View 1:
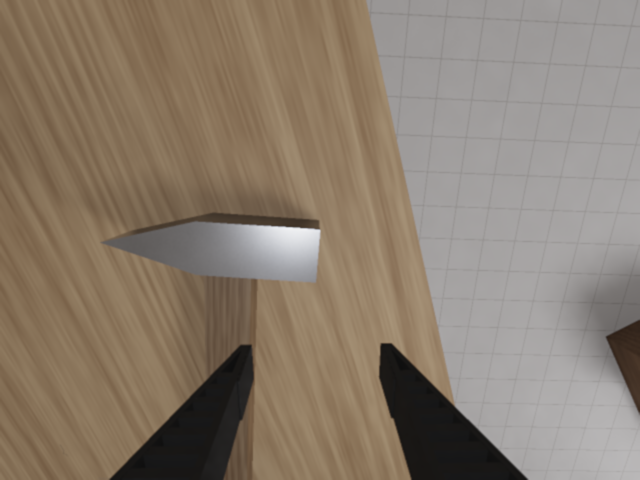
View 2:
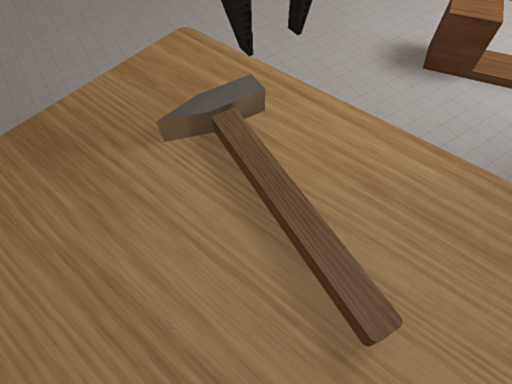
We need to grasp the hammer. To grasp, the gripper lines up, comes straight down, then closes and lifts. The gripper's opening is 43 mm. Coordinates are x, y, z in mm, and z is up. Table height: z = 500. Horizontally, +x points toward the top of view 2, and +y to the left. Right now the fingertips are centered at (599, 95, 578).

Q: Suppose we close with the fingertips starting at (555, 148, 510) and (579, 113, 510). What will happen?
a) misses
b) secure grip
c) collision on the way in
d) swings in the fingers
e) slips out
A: b
